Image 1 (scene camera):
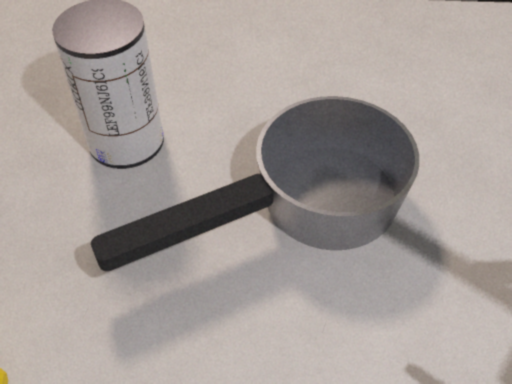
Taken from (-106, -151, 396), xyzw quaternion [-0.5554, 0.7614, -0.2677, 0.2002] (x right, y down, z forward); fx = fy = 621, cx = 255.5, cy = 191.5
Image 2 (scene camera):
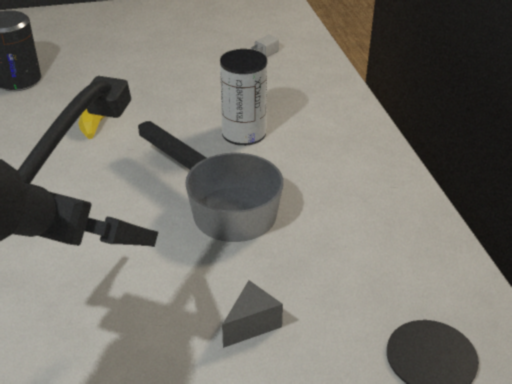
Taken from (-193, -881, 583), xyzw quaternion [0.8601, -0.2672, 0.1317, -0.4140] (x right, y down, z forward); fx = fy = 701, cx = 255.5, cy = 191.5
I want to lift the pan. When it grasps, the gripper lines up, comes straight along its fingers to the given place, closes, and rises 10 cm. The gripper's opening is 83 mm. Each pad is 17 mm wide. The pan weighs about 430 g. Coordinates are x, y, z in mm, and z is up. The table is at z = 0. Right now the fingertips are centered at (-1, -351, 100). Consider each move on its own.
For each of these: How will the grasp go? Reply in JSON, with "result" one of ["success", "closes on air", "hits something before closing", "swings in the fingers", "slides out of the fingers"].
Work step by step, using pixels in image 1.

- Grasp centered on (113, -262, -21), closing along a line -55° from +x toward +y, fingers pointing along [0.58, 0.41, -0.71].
Open fingertips: (280, 328) and (341, 252)
Their height above the table: -21 mm
Way in: a finger hits the table at (381, 256).
Answer: {"result": "hits something before closing"}

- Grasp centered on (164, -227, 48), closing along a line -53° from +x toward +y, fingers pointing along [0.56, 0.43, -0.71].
Open fingertips: (211, 231) and (279, 158)
Their height above the table: 48 mm
Way in: clear.
The fingers overlap it by 15 mm from their tips.
Width at the pads: 47 mm
Once gripped, the pads press on it about 15° from head-on.
Weight: about 430 g
Center of mass: (322, 183)
That's more twist than the pads can resist.
Answer: {"result": "swings in the fingers"}
